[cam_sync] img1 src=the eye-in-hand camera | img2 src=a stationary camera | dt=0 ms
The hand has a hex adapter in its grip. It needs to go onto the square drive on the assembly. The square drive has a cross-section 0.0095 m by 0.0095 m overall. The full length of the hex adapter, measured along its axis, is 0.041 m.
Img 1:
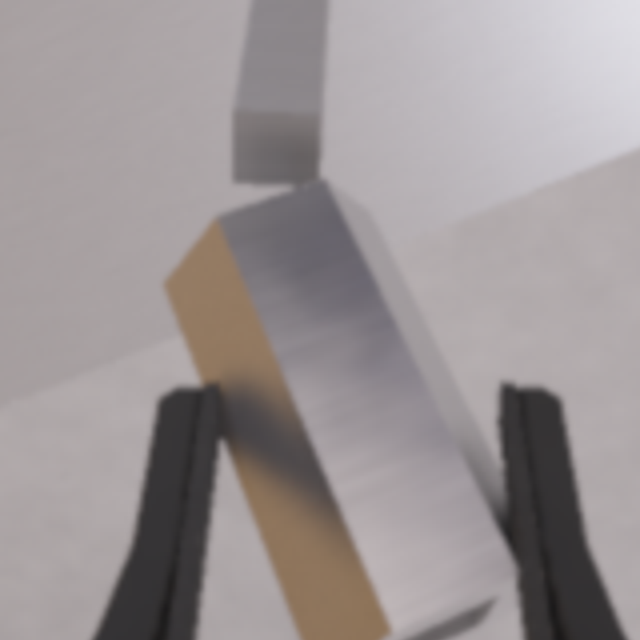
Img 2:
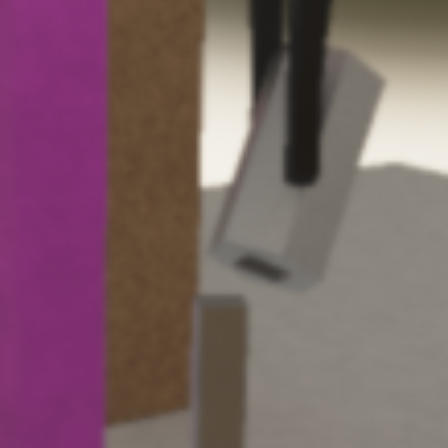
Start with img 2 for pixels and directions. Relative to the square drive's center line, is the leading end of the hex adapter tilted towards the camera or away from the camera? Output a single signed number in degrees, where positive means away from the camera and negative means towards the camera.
-30

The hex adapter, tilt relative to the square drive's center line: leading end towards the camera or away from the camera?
towards

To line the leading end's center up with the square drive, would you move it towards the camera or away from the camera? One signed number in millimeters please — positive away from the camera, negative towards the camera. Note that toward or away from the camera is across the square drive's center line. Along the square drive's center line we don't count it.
-0.9

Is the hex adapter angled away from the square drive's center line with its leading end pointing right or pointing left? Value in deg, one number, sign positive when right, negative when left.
-16

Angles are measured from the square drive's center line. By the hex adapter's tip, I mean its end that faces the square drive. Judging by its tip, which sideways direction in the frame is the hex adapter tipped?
Left

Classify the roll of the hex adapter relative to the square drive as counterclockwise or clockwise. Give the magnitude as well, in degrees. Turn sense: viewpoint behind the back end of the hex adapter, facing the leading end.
counterclockwise, 3°

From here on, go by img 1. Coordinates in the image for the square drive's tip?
(276, 149)

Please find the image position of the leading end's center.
(267, 244)

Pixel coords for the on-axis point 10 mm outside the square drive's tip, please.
(269, 208)

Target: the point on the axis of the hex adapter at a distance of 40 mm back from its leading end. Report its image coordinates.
(435, 620)

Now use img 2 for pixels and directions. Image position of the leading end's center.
(263, 269)

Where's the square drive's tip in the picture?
(220, 300)

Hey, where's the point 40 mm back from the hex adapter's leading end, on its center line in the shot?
(327, 74)

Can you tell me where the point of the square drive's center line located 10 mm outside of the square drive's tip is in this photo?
(222, 248)

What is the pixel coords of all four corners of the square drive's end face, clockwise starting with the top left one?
(192, 294), (242, 294), (249, 307), (198, 307)

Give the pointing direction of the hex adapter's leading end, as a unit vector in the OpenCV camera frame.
[-0.31, 0.94, -0.17]

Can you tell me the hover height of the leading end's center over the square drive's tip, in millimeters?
6.1 mm

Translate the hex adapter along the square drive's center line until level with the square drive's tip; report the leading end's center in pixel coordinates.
(262, 301)

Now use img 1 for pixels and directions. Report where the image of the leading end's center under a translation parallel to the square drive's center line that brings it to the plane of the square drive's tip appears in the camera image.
(271, 208)

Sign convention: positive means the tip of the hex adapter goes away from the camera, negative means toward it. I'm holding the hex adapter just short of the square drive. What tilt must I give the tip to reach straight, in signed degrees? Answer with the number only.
21

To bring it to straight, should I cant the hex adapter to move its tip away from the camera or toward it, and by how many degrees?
Tip away from the camera, 21°
